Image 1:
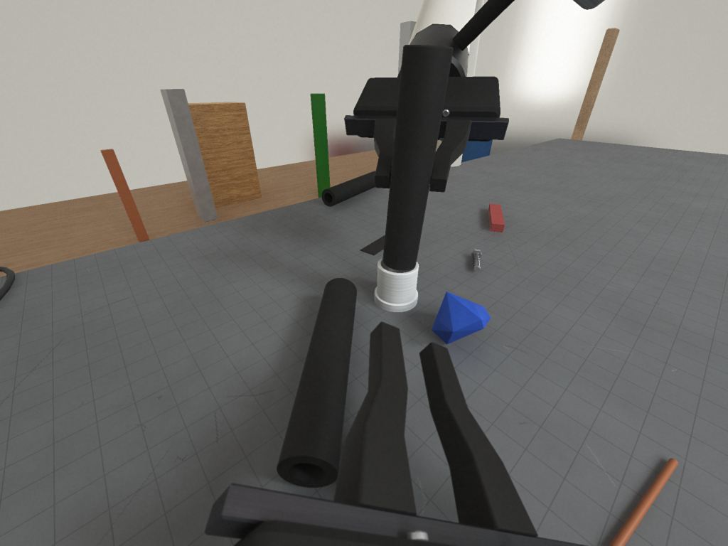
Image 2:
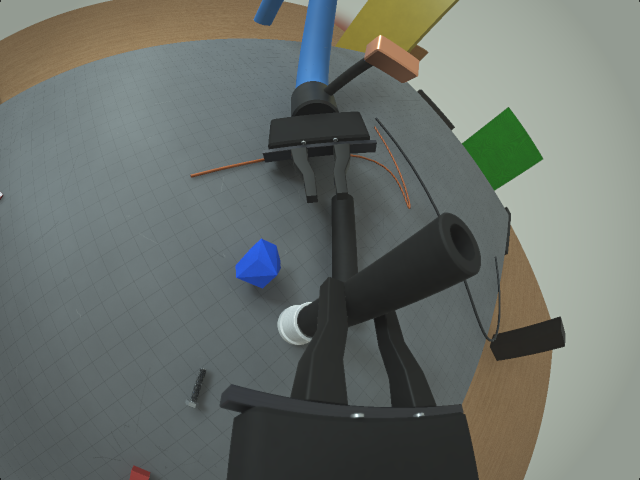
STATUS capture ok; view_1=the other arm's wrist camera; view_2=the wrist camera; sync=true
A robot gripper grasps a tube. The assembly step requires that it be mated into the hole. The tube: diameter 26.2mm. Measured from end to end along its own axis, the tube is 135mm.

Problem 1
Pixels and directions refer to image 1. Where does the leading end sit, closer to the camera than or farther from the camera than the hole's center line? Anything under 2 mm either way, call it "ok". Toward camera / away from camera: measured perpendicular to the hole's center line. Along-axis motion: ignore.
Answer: ok

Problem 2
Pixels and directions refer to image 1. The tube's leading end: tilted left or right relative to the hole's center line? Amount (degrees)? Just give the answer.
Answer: 3° left

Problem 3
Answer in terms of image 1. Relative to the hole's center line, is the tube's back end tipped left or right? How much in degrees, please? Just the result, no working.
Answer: 3° right

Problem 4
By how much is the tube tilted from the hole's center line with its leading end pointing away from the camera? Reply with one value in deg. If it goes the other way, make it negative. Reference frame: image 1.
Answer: 4

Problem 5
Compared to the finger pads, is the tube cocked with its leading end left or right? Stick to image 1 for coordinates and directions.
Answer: left

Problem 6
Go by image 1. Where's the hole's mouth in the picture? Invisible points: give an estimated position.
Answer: (398, 263)

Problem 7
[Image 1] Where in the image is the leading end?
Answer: (399, 260)

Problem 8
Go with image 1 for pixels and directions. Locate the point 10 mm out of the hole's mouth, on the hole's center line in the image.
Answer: (398, 252)

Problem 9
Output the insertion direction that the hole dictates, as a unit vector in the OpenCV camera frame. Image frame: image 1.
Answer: [0.00, 0.85, 0.52]

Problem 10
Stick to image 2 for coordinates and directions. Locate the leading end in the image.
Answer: (313, 320)

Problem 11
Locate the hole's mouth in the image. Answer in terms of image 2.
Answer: (313, 321)

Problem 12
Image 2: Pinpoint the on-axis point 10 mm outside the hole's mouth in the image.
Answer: (318, 320)

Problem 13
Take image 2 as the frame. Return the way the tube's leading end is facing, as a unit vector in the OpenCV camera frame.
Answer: [-0.43, 0.46, 0.78]

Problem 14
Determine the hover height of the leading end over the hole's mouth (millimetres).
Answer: 2.7

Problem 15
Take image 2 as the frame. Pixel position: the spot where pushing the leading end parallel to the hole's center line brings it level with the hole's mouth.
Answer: (312, 321)

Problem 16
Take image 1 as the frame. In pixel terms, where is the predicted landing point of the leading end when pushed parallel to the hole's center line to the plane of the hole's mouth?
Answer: (399, 264)

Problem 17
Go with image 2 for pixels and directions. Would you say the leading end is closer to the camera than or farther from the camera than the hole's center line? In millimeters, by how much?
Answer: 0.8 mm closer
